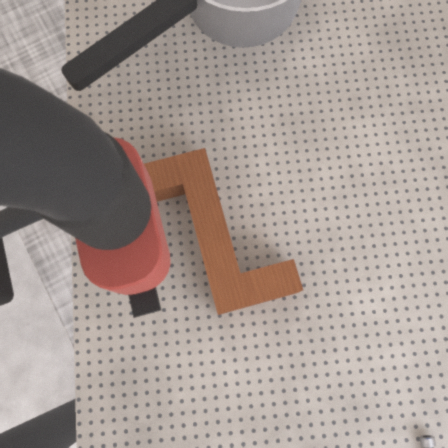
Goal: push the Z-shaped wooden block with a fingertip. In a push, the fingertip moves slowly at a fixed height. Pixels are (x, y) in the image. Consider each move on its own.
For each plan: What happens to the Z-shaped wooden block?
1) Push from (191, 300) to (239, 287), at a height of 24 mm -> It slides, and turns counterclockwise by about 15° (seen from above).
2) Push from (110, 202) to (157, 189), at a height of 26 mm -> It slides, and turns clockwise by about 10° (seen from above).
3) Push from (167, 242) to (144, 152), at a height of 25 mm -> It slides, and turns clockwise by about 15° (seen from above).
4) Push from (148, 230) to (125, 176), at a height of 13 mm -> It slides, and turns clockwise by about 15° (seen from above).
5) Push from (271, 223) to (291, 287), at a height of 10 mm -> It slides, and turns clockwise by about 10° (seen from above).
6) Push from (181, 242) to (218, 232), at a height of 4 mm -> It slides along with almost no turn.
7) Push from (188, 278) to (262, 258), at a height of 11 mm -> It slides, and turns counterclockwise by about 35° (seen from above).
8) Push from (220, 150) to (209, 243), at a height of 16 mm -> It slides, and turns counterclockwise by about 10° (seen from above).
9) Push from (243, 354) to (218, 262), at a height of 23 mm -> It slides along with almost no turn.
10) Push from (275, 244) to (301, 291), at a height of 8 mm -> It slides, and turns clockwise by about 10° (seen from above).
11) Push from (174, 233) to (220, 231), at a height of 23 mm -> It slides along with almost no turn.
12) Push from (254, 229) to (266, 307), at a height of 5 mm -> It slides, and turns clockwise by about 10° (seen from above).
